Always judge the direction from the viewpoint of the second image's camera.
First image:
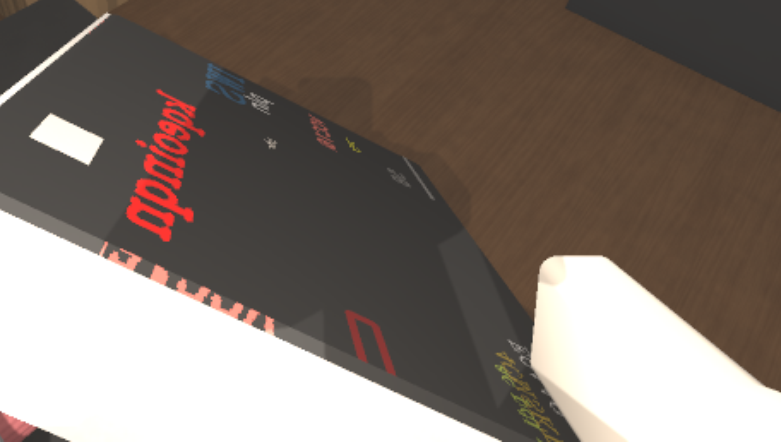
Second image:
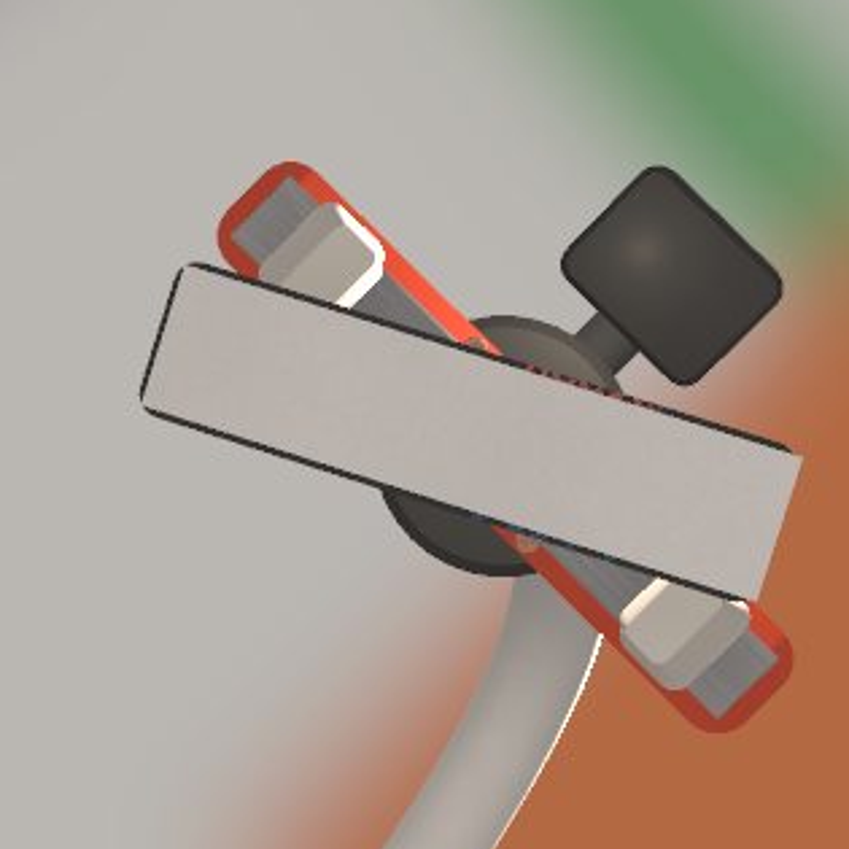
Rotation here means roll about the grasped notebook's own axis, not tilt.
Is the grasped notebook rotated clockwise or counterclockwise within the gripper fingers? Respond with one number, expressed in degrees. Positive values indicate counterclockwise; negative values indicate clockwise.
+27
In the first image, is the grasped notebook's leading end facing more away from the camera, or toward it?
away
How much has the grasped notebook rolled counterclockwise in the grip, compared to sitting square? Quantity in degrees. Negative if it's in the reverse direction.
+27
